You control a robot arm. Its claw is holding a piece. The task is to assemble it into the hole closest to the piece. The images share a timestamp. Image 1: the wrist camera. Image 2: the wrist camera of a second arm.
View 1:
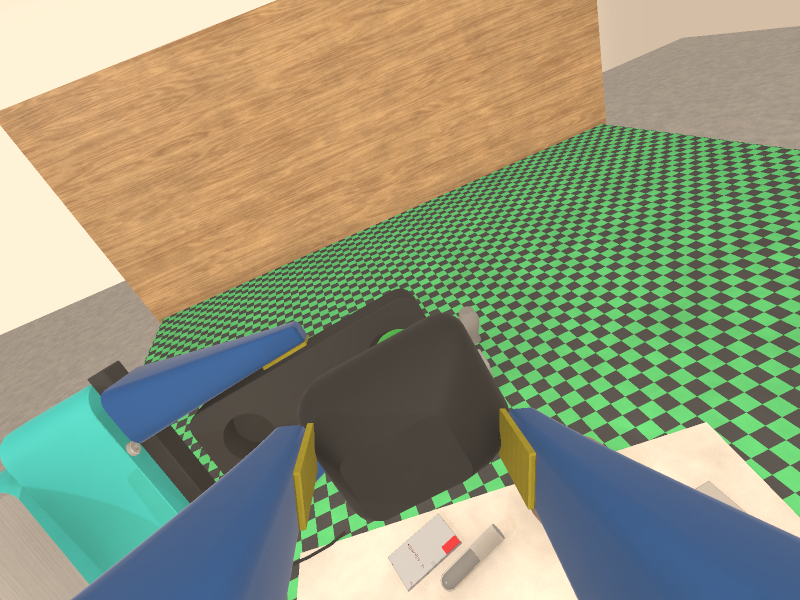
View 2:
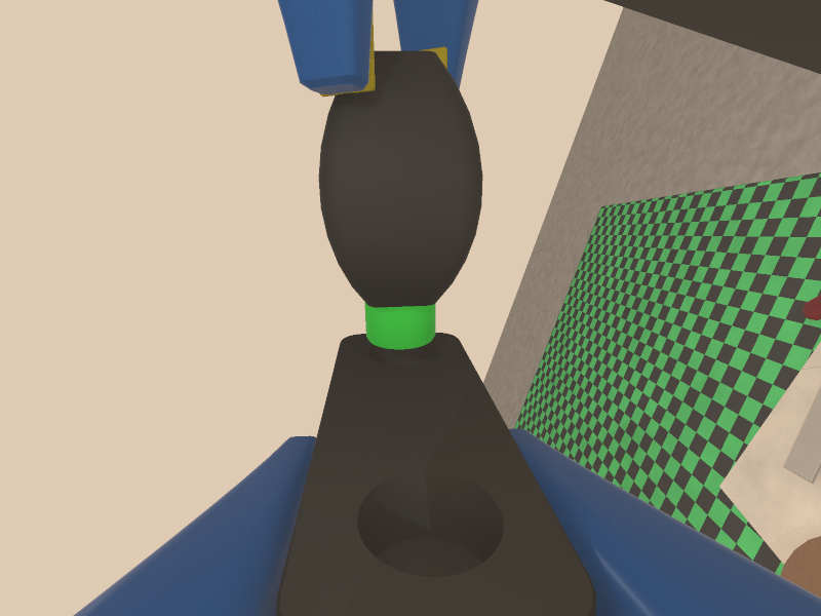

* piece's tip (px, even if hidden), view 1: (401,353)
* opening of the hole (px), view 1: (394,355)
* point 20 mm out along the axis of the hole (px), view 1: (398,379)
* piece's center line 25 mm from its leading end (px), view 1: (402,386)
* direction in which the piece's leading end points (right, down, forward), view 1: [-0.01, -0.23, 0.97]
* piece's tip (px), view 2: (400,336)
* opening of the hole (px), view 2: (403,351)
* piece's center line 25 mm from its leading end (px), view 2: (398,238)
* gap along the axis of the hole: 3.2 mm
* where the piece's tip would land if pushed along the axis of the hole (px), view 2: (400,348)
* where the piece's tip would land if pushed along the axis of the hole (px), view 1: (400,350)

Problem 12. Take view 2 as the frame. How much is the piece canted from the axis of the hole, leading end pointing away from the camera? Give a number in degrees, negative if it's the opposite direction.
3

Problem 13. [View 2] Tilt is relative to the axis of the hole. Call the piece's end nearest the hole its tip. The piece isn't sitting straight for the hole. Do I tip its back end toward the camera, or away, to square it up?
Away

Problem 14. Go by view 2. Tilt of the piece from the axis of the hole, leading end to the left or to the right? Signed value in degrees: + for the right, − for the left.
1

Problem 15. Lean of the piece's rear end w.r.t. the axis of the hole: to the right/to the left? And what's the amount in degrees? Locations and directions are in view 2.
left, 1 degree

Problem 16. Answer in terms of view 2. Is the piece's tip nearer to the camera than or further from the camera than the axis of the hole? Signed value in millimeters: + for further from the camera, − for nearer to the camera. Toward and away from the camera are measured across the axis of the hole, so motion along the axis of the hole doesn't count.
2.7

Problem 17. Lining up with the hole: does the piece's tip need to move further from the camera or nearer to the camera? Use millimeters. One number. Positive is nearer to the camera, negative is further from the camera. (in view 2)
2.7
